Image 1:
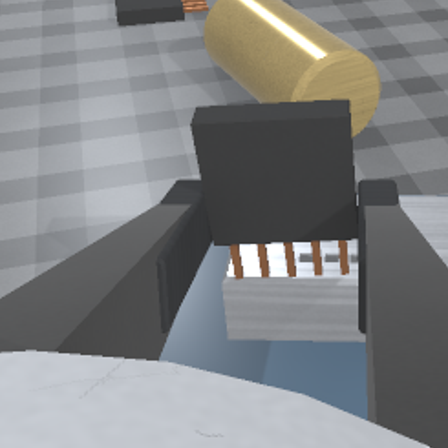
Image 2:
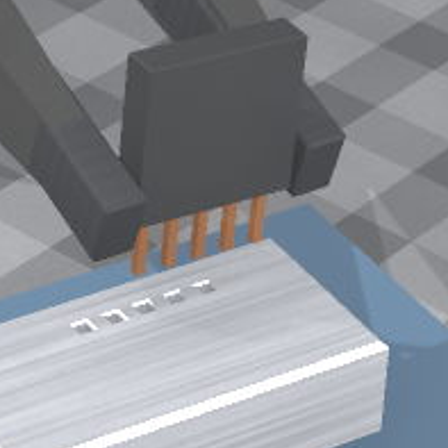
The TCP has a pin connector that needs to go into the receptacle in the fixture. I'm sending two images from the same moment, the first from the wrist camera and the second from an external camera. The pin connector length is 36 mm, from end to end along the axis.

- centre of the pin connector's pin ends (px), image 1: (292, 274)
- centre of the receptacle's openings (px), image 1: (357, 258)
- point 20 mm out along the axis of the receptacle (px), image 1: (358, 173)
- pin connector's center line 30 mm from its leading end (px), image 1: (274, 139)
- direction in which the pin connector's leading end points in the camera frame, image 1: [0.06, 0.83, 0.56]
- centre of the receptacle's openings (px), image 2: (145, 306)
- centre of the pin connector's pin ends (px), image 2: (196, 256)
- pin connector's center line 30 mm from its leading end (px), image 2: (215, 77)
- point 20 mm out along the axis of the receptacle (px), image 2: (150, 190)
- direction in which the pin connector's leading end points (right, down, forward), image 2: [-0.11, 0.86, 0.50]
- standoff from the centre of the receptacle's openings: 0.8 mm
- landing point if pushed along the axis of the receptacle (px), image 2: (196, 260)
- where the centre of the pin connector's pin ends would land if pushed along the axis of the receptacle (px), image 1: (292, 277)

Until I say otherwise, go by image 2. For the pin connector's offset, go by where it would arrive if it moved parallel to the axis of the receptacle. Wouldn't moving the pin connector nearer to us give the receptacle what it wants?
Yes

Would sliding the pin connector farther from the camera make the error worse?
Yes

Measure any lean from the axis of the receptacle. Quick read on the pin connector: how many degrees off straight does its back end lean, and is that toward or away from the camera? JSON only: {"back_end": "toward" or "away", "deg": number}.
{"back_end": "away", "deg": 2}

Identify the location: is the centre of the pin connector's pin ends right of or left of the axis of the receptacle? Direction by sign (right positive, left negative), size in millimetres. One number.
7.0

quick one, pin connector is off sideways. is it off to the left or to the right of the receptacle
to the right
